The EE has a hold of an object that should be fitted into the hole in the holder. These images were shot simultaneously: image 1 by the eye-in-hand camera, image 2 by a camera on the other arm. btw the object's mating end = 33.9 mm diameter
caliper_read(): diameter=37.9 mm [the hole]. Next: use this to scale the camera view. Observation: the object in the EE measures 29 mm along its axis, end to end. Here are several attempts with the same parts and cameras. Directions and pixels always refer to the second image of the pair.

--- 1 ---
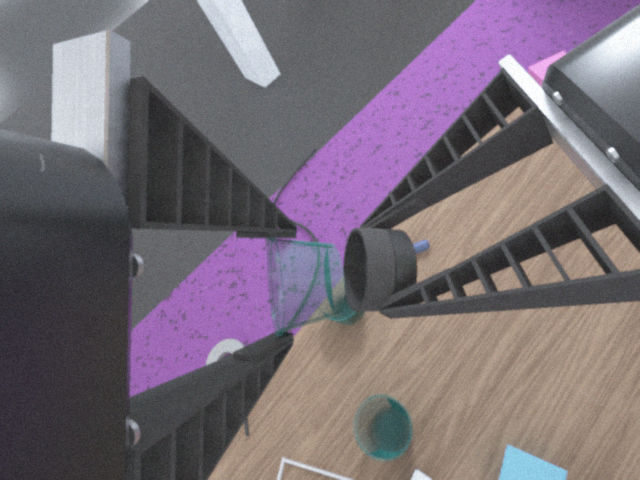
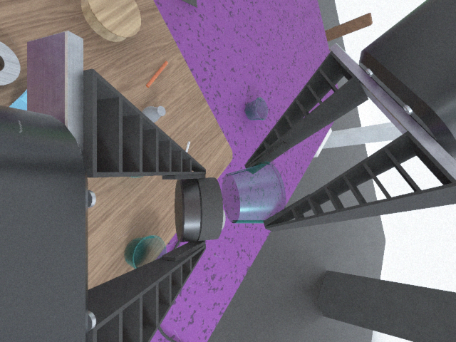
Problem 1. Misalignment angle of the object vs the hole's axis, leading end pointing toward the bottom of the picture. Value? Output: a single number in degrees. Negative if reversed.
6
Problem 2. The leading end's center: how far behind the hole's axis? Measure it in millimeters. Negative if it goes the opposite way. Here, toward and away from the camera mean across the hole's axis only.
-1
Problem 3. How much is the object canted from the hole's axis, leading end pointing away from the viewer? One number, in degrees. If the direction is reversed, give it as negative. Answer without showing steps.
-2
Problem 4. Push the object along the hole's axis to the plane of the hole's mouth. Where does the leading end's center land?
(214, 198)
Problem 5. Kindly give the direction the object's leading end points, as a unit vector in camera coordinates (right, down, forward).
[-0.93, 0.09, -0.35]

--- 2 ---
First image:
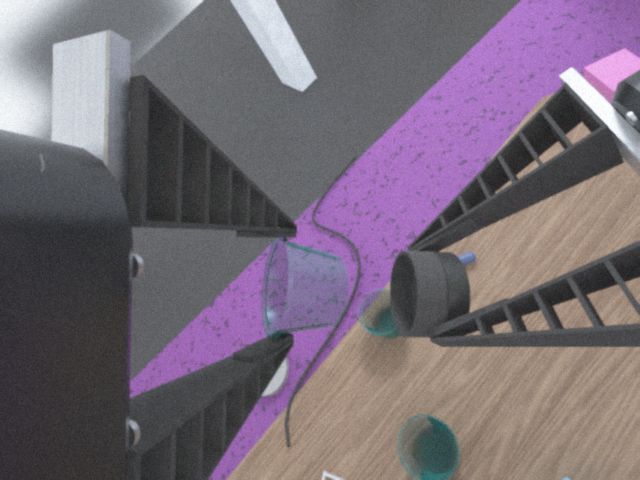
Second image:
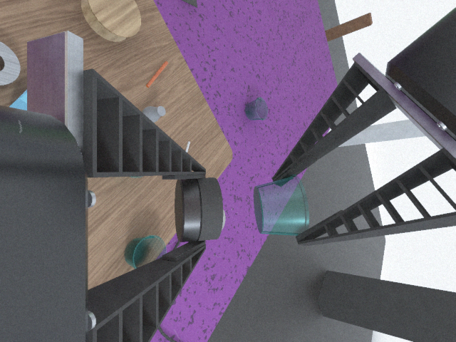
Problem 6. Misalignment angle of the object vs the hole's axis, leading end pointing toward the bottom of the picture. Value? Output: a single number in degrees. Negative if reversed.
3
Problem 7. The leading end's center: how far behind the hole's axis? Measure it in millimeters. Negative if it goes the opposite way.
4
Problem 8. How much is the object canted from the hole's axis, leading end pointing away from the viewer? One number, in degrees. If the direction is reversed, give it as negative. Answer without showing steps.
16
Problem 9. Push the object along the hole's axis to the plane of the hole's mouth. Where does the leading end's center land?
(213, 211)
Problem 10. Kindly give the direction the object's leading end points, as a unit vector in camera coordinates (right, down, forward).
[-0.99, 0.09, -0.06]

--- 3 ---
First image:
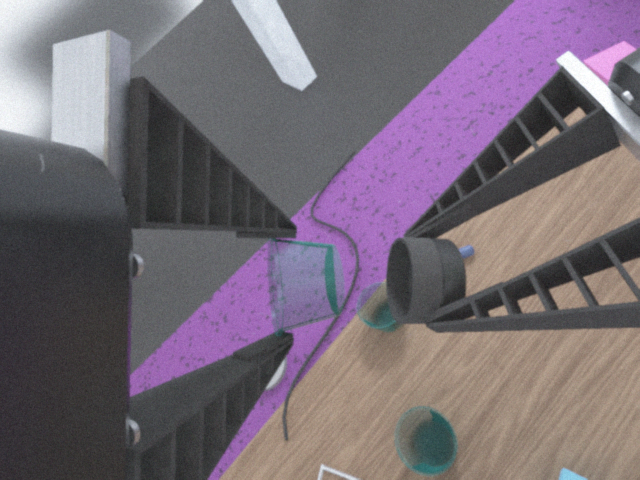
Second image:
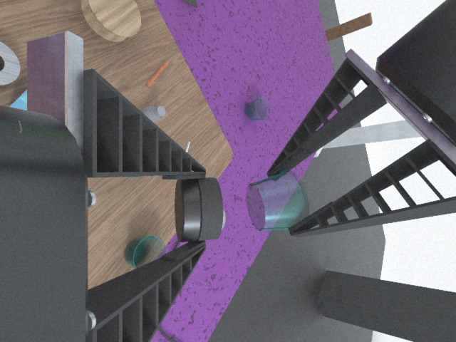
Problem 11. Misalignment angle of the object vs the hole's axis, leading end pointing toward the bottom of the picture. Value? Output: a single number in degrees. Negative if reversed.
8
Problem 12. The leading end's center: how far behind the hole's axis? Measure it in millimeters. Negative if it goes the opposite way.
2
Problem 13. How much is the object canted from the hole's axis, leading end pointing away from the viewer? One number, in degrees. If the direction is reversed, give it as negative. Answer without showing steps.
3
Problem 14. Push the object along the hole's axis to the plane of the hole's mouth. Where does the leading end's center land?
(213, 208)
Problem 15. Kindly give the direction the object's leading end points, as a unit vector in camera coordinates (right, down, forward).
[-0.95, 0.14, -0.28]

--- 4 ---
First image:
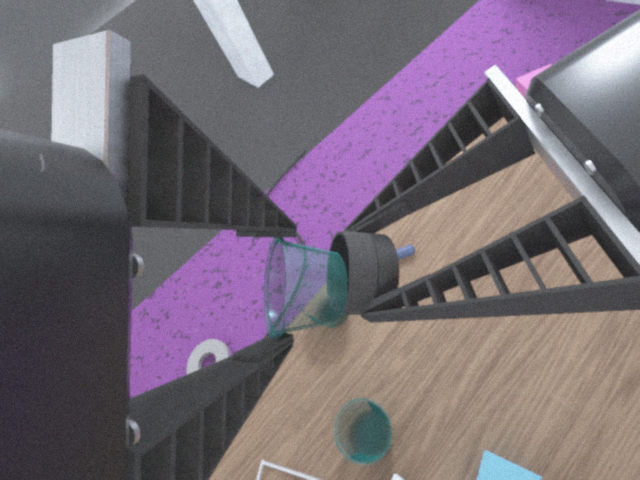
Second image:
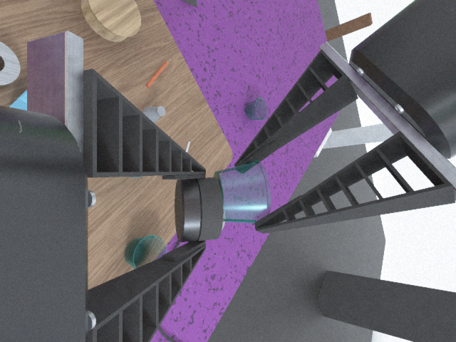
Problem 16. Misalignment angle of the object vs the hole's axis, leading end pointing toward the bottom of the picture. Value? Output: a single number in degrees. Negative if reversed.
3
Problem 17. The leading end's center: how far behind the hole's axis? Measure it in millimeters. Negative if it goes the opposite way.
1
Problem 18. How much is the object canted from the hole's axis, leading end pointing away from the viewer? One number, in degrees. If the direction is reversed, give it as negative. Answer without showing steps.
5
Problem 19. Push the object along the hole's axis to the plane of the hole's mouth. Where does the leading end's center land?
(213, 196)
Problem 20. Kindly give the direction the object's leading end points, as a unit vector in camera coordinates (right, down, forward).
[-0.97, 0.06, -0.23]

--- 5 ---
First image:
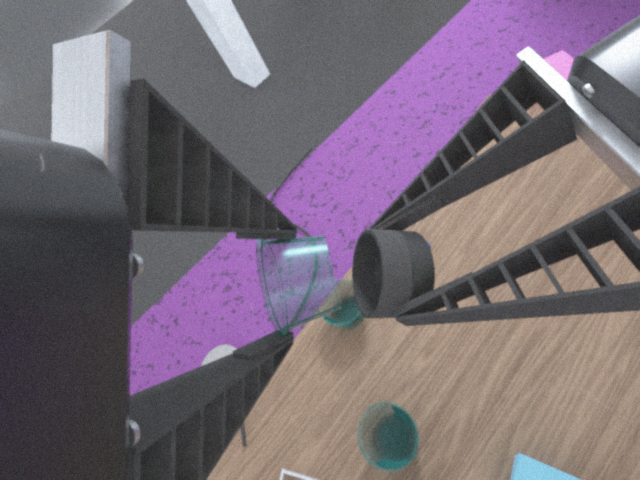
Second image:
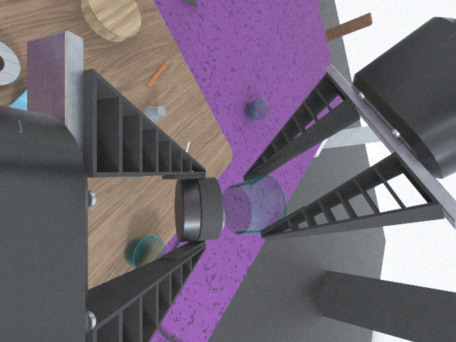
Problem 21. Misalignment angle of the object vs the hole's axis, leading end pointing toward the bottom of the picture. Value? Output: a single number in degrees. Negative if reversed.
5
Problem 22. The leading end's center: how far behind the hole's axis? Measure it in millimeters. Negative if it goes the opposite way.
2
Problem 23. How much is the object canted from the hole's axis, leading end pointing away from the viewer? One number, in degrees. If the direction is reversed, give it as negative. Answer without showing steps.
-20
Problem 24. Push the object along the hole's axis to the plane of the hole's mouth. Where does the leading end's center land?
(213, 210)
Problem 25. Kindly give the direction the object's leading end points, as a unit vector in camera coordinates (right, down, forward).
[-0.78, 0.04, -0.63]
